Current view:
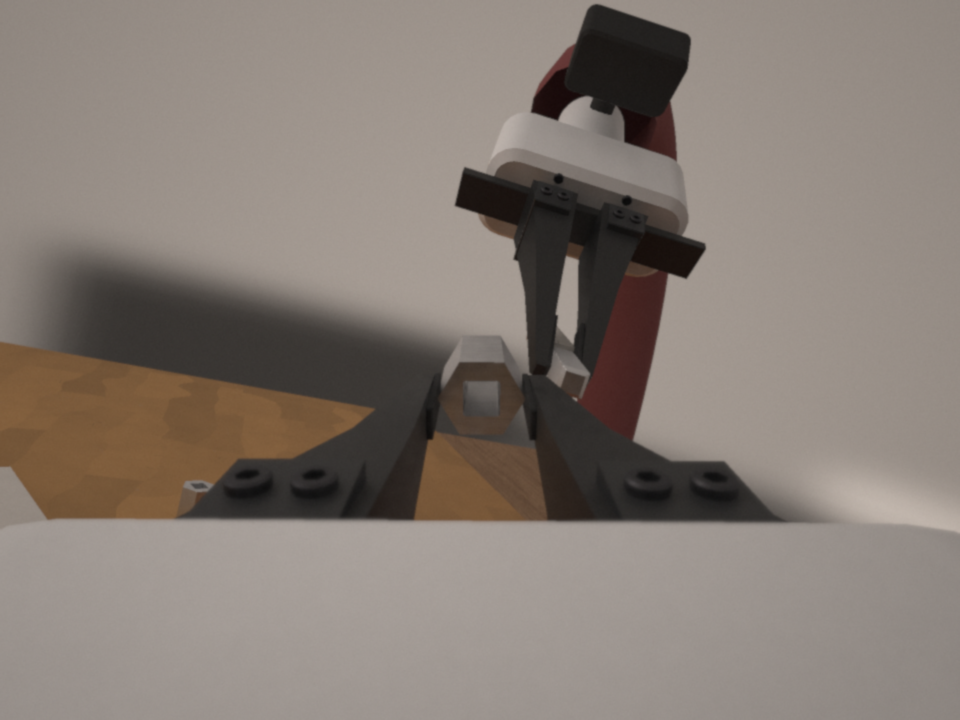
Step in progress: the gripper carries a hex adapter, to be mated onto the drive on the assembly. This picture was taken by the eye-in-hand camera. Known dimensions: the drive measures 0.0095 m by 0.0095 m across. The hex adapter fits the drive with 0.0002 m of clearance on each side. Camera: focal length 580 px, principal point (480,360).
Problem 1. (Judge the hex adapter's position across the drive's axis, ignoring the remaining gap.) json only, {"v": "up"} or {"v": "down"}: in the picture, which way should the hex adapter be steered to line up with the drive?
{"v": "down"}

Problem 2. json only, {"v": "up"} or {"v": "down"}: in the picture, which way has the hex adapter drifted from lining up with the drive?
{"v": "up"}

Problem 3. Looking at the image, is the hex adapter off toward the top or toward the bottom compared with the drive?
It's off toward the top of the image.

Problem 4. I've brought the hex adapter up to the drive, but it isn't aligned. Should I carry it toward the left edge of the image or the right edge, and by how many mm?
The right edge, 29.6 mm

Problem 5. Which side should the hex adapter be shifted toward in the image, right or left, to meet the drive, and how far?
Right, 29.6 mm

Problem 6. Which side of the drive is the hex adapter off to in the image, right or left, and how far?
Left, 29.6 mm

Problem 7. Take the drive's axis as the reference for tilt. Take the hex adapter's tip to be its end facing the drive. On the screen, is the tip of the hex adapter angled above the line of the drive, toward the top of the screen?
Yes

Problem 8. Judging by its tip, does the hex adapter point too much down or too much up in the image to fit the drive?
up

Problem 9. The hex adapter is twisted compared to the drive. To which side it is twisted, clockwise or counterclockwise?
Counterclockwise
